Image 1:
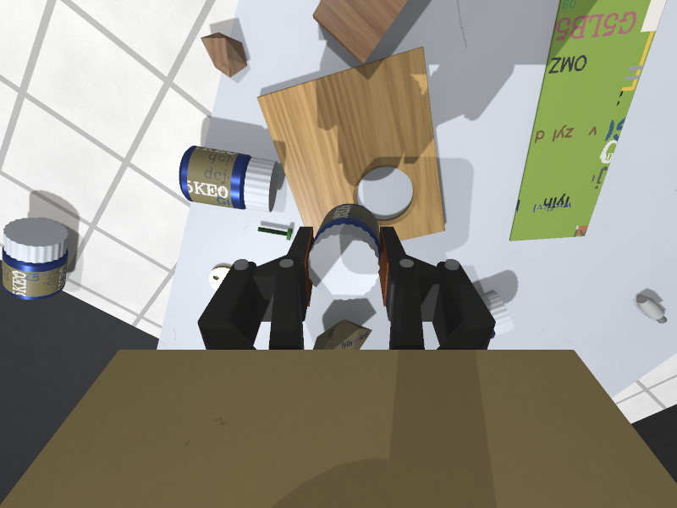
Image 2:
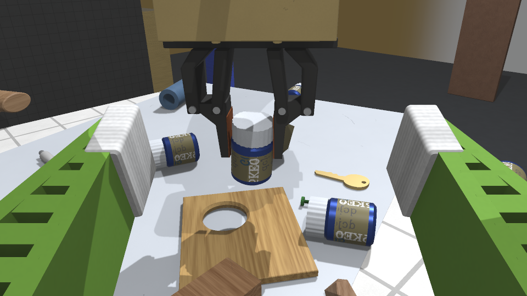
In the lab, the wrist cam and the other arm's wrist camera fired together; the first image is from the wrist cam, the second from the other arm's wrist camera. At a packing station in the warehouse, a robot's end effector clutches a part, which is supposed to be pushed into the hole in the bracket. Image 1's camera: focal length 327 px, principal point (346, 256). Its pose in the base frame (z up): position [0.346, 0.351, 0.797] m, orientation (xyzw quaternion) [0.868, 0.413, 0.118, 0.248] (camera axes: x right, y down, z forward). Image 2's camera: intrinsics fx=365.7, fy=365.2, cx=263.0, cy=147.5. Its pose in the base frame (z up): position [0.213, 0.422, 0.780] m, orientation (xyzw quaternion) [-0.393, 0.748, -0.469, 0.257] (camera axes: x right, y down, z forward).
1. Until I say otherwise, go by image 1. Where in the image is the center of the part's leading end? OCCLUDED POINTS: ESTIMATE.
(350, 230)
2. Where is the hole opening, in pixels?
(385, 196)
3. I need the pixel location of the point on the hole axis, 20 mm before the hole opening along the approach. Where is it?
(389, 211)
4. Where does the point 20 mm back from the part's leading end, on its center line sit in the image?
(347, 245)
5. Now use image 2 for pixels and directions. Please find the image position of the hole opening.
(224, 215)
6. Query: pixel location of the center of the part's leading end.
(251, 174)
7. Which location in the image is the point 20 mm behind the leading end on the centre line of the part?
(252, 150)
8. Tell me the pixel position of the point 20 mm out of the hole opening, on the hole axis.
(223, 191)
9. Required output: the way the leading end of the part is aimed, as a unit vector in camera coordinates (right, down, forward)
[-0.05, 0.83, 0.56]
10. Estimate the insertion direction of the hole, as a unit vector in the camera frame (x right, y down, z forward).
[0.02, 0.90, 0.43]
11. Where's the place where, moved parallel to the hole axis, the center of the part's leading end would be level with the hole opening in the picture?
(252, 212)
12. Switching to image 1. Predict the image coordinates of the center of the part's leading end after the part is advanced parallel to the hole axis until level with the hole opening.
(349, 205)
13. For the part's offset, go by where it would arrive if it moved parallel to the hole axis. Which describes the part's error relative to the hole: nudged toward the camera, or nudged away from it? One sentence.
It's nudged away from the camera.
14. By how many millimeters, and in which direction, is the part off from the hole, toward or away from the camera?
1.8 mm away from the camera
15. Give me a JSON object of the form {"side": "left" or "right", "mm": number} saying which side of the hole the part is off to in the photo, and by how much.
{"side": "left", "mm": 20.4}
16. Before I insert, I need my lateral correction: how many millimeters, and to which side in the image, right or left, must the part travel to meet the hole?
20.4 mm, right
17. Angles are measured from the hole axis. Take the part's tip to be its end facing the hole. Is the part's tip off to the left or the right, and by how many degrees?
The right, 3°
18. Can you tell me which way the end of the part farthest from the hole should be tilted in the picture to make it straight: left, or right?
Right
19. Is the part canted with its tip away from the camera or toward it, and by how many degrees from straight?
Tip away from the camera, 9°
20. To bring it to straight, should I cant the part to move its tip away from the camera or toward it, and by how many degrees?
Tip toward the camera, 9°
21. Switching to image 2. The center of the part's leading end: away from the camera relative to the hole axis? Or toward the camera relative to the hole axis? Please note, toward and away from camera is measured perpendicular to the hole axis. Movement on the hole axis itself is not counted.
Away
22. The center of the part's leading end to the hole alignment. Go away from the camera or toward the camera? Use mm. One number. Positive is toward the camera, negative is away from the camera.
1.5
